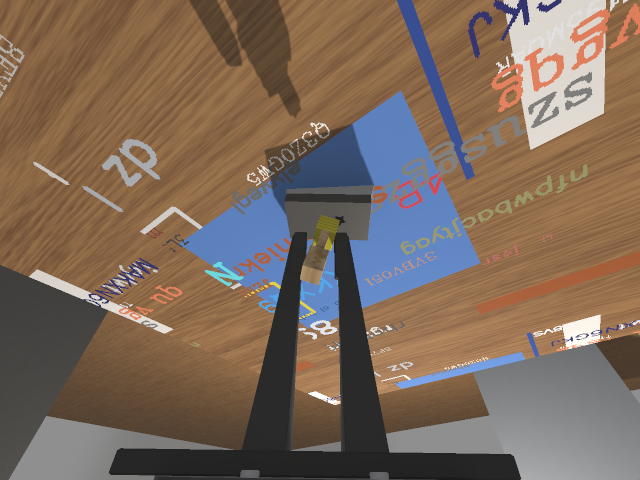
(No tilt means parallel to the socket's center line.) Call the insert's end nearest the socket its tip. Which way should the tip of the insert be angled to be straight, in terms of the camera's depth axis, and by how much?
Toward the camera, 2°
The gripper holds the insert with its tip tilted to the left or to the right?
The tip is tilted to the right.
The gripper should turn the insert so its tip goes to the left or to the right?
So the tip goes to the left.
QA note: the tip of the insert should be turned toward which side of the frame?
Left
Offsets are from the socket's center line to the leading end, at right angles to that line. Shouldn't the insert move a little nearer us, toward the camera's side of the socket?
No
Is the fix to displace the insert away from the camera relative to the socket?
Yes
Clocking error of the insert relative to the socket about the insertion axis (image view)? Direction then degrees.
CW 12 deg
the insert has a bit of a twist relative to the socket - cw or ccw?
cw
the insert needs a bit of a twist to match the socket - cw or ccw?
ccw
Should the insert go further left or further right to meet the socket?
right
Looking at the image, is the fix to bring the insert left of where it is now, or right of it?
The fix is to bring it right.
